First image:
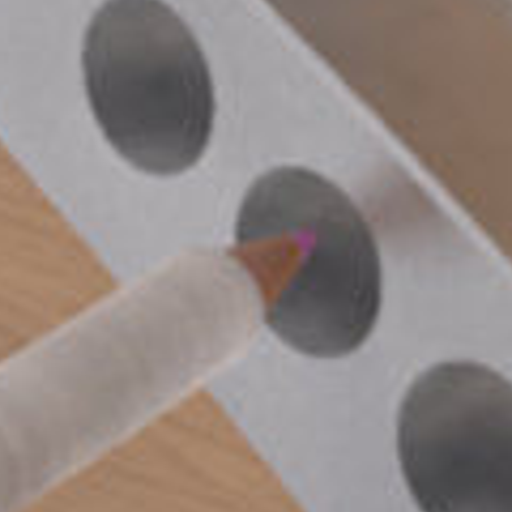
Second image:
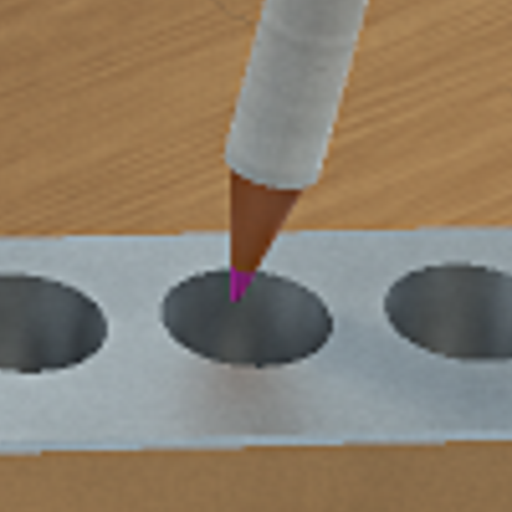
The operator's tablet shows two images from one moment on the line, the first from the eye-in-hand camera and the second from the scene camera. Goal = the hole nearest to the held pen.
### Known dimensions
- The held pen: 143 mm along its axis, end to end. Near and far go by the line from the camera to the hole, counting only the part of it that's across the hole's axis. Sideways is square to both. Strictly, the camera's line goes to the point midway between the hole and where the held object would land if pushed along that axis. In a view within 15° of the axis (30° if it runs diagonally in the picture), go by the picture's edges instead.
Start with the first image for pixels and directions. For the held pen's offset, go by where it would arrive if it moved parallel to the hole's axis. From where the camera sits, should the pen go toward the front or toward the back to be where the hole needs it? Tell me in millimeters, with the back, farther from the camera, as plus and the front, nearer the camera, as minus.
+2 mm

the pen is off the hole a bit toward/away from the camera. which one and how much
toward, 2 mm

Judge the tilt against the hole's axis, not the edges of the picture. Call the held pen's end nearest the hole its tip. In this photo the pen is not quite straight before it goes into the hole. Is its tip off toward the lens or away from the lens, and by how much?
Away from the lens, 7°

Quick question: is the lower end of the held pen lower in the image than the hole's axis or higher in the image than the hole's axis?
higher

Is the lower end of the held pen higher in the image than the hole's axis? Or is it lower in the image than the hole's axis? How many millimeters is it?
2 mm higher

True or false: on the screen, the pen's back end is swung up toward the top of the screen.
False
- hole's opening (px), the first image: [306, 262]
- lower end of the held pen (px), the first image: [313, 234]
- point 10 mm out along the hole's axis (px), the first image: [225, 301]
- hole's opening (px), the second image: [246, 317]
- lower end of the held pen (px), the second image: [234, 299]
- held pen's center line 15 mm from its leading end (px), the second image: [271, 163]
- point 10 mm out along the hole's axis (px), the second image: [257, 231]
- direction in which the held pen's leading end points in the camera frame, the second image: [-0.18, 0.81, 0.55]
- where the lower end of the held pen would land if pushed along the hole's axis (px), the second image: [234, 301]
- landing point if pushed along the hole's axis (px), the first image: [314, 234]

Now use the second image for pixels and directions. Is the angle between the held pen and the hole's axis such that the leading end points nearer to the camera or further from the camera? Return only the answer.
nearer

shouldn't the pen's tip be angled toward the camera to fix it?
no
